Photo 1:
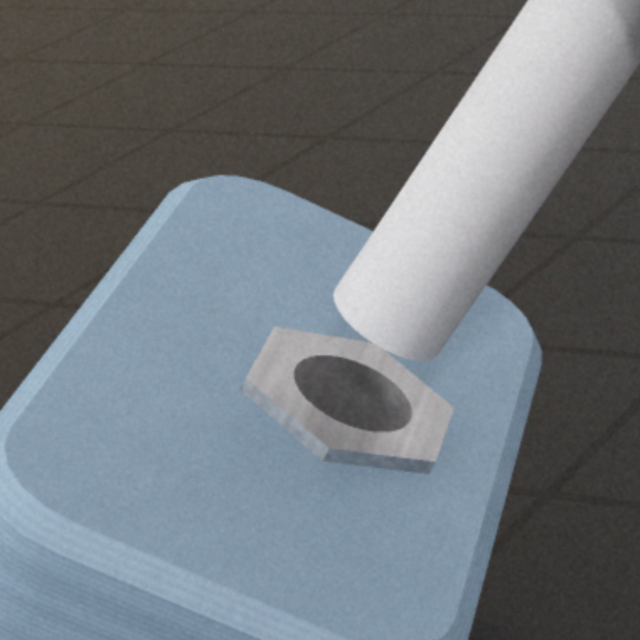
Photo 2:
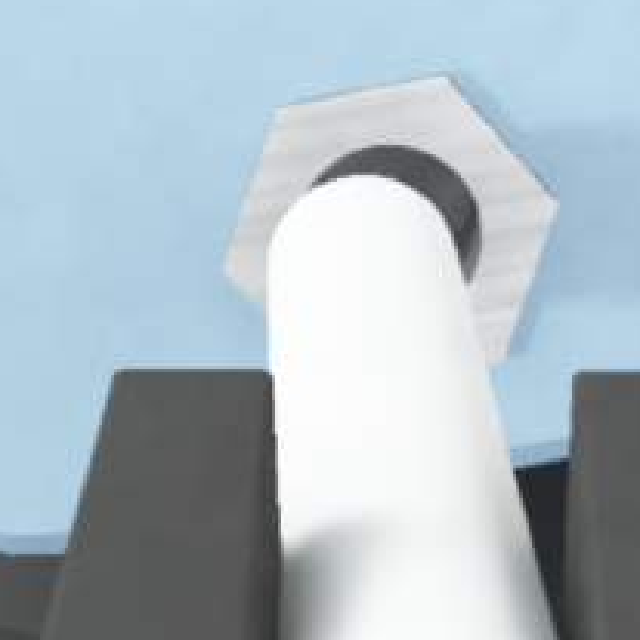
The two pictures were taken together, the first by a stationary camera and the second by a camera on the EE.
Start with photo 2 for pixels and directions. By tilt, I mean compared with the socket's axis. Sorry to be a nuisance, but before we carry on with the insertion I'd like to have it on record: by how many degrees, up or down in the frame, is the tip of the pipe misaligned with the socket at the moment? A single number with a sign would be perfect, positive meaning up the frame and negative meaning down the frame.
+6.5°
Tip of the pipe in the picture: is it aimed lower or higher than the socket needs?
higher
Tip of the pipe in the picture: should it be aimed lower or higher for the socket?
lower
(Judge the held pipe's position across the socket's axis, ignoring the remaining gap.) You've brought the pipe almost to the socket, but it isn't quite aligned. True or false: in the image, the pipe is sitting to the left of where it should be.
True
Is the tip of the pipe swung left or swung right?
It's swung left.
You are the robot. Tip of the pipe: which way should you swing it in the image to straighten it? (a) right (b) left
a
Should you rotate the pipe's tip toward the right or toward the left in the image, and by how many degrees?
Toward the right, 3.8°
